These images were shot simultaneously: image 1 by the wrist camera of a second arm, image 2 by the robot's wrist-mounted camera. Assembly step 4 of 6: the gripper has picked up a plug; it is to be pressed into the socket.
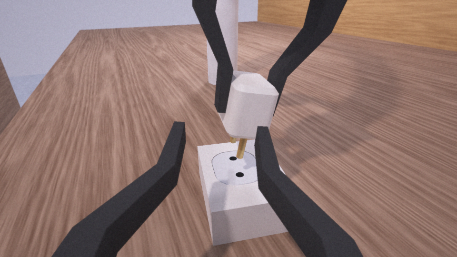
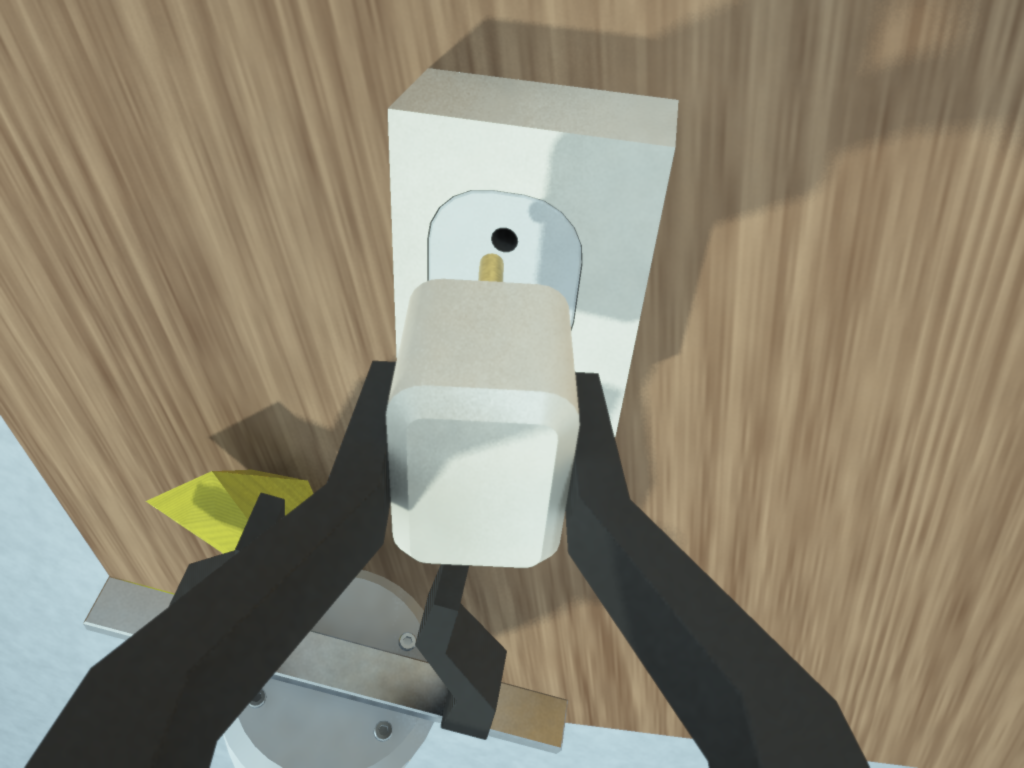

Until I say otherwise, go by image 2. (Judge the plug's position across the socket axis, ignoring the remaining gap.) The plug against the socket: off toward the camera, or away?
toward the camera
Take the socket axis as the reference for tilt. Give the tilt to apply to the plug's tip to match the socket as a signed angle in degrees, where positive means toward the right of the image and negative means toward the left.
+11°
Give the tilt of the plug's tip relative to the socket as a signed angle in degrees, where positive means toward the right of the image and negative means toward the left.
-11°
